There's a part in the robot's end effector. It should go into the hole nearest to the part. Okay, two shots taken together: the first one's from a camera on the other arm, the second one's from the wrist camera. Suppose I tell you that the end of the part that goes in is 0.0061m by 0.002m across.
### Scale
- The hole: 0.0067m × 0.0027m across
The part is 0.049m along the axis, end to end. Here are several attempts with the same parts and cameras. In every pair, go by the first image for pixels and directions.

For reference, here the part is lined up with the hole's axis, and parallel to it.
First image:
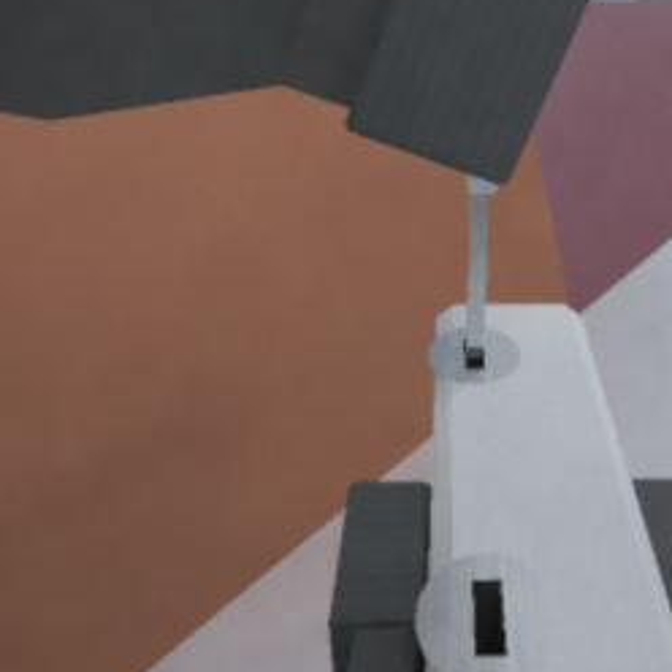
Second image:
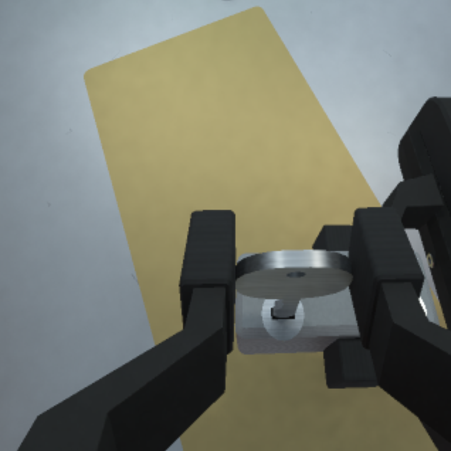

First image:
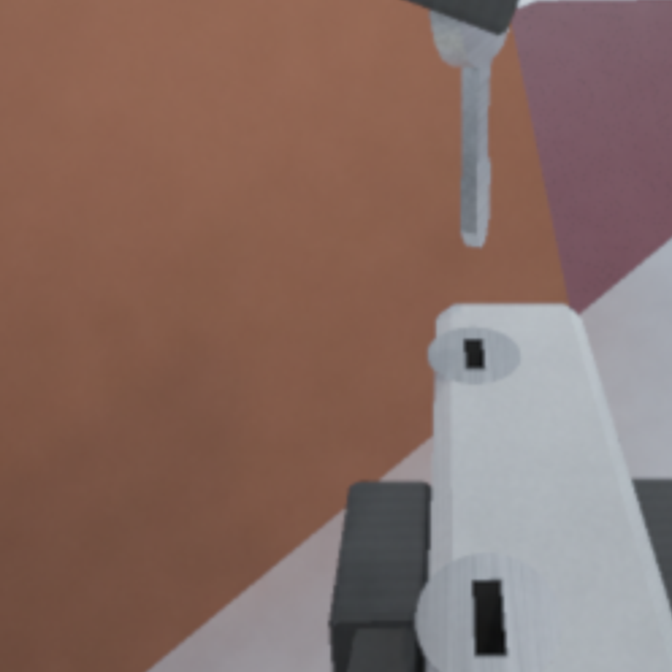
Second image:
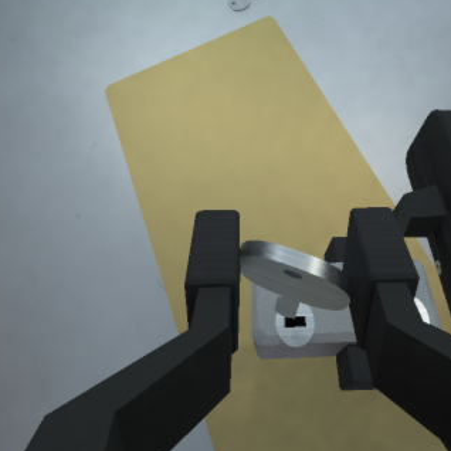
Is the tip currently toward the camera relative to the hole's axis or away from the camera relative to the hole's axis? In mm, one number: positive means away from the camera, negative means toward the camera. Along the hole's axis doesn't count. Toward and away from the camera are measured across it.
3
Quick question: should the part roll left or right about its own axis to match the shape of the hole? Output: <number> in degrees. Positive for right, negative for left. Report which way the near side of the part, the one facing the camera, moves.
19
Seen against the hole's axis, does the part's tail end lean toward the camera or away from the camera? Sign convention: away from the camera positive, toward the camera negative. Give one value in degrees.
-2
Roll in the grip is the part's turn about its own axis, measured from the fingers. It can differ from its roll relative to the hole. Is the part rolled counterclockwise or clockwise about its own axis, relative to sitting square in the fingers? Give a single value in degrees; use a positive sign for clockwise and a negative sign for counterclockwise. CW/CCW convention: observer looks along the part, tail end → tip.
19

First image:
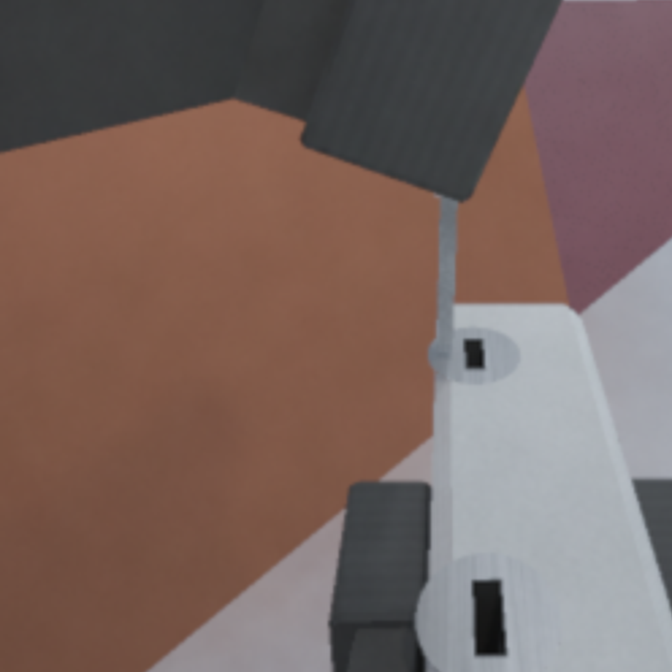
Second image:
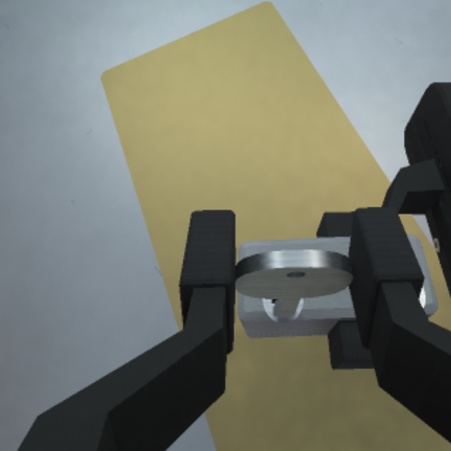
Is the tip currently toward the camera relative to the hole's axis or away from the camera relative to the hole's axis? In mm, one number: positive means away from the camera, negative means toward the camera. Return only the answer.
0
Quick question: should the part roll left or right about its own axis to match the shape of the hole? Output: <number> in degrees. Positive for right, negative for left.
0
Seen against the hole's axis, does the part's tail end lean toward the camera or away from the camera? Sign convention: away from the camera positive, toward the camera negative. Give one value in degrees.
-4
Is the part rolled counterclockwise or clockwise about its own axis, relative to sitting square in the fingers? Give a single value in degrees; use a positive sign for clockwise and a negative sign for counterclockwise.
0
